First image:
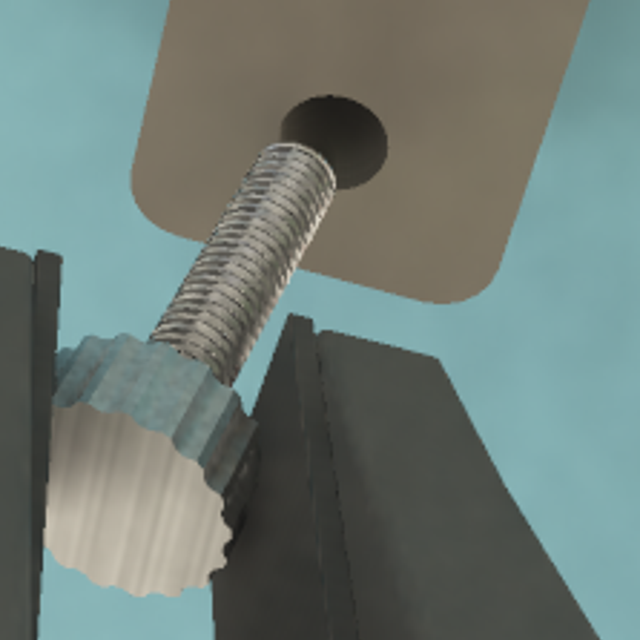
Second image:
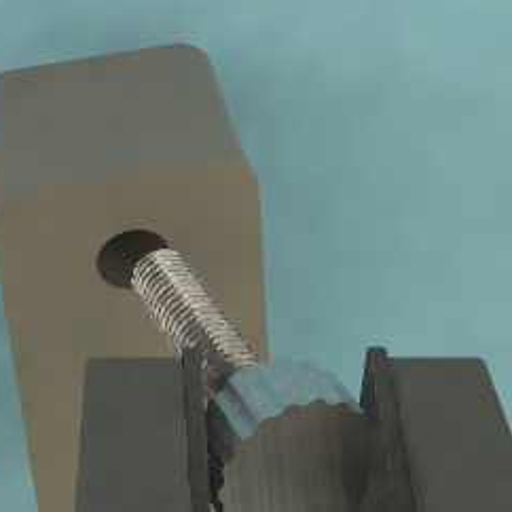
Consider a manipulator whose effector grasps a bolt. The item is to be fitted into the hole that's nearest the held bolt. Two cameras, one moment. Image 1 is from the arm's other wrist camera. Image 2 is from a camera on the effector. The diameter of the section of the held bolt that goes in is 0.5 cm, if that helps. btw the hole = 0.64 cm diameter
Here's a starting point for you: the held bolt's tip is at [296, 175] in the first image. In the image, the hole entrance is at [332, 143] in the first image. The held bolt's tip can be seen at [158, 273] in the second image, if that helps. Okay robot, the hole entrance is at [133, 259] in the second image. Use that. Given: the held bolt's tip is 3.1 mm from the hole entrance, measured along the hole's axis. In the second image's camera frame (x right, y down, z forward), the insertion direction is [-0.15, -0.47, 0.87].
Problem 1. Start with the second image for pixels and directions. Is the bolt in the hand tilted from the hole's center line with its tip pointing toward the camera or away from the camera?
Away

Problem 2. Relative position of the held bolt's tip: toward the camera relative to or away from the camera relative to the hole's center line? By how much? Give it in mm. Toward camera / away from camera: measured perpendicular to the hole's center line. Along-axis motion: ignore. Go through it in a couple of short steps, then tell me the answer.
The second image: tip at [158, 273], hole at [133, 259]
The first image: tip at [296, 175], hole at [332, 143]
Let g be the gap along the axis, d the offset away from the second image's camera, and s the offset to the right in the second image
s ≈ 1.7 mm
In the second image it looks 1.6 mm out along the axis: 0.66 g + 0.75 d - 0.01 s = 1.6
In the first image it looks 2.2 mm out along the axis: 0.52 g - 0.85 d + 0.04 s = 2.2
Solving: g = 3.1 mm, d = -0.6 mm
Answer: 0.6 mm toward

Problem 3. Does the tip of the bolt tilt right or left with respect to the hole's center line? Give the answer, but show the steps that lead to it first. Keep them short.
Tip at [158, 273]
20 mm back along its center line: [259, 417]
If it were straight, that would be at [210, 458]
The difference has a component of 58.2 px right
At about 14.17 px/mm, that's 58.2 / 14.17 = 4.1 mm
Its back end leans asin(4.1 / 20) = 12° that way, so its tip points left
Answer: Left

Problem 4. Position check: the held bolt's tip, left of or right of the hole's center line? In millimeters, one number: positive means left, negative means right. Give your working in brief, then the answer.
Tip at [158, 273], hole at [133, 259]
Gap along the axis ≈ 3.1 mm
Pushed straight in, it lands at [152, 249]
Its miss has a component of 20.5 px right
Scale that way ≈ 11.94 px/mm
Offset = 20.5 / 11.94 = 1.7 mm
Answer: -1.7
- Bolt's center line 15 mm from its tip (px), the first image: [201, 343]
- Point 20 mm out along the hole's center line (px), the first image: [293, 352]
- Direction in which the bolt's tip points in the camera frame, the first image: [0.38, -0.49, 0.78]
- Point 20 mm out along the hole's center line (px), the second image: [179, 437]
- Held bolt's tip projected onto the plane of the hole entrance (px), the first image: [302, 146]

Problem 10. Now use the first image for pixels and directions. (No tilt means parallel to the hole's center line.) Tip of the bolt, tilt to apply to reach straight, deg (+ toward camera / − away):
-7°

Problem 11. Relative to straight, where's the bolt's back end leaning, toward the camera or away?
It's leaning away from the camera.
